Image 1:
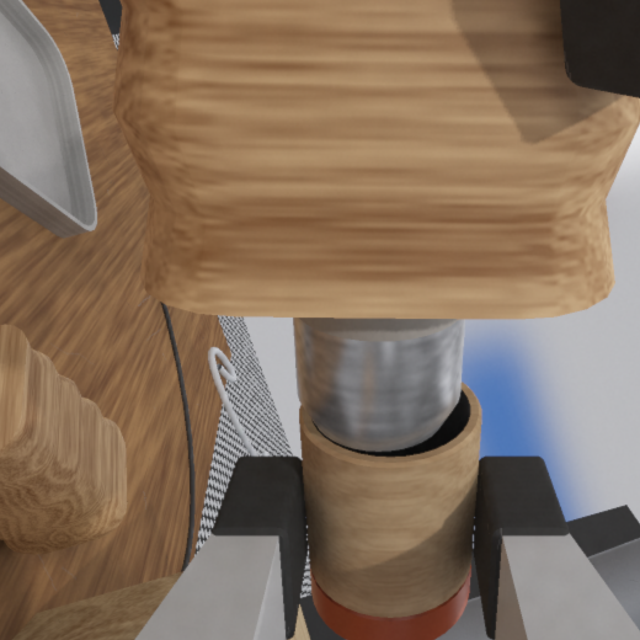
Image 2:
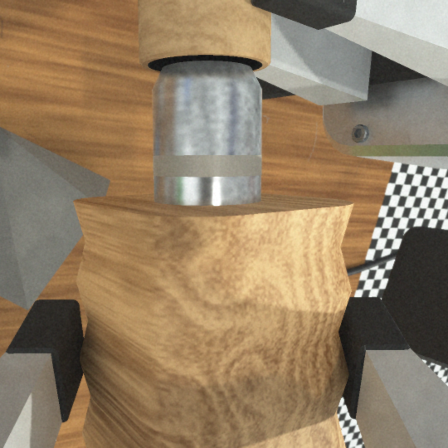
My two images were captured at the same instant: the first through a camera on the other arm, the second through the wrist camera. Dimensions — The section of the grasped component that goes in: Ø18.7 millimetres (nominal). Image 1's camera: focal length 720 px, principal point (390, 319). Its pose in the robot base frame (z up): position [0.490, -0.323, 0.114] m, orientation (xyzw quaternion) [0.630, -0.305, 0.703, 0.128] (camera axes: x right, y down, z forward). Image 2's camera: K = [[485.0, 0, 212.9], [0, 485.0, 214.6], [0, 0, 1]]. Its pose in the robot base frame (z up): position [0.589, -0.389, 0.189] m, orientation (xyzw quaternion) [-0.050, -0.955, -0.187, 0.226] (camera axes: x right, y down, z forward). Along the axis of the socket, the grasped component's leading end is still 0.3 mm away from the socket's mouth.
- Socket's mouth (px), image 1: (390, 406)
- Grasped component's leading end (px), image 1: (378, 410)
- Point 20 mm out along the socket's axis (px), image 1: (390, 249)
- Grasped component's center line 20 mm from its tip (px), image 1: (379, 251)
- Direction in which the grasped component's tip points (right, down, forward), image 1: [-0.01, 0.89, 0.46]
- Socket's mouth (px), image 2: (205, 66)
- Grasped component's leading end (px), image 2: (206, 69)
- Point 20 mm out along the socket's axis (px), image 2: (206, 186)
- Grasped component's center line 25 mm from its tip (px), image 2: (207, 215)
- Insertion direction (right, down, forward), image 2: [0.00, -0.99, -0.13]
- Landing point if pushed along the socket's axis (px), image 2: (206, 68)
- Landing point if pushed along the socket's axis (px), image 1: (378, 412)

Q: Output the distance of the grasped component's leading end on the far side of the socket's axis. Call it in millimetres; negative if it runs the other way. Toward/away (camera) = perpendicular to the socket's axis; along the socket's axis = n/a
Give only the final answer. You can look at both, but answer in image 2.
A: 1.9

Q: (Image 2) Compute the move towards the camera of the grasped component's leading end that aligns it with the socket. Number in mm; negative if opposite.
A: 1.9

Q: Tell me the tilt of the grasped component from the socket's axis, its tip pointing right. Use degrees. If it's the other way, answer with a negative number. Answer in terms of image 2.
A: 0

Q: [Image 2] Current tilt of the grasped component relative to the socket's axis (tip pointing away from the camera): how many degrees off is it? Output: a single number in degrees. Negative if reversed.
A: 1
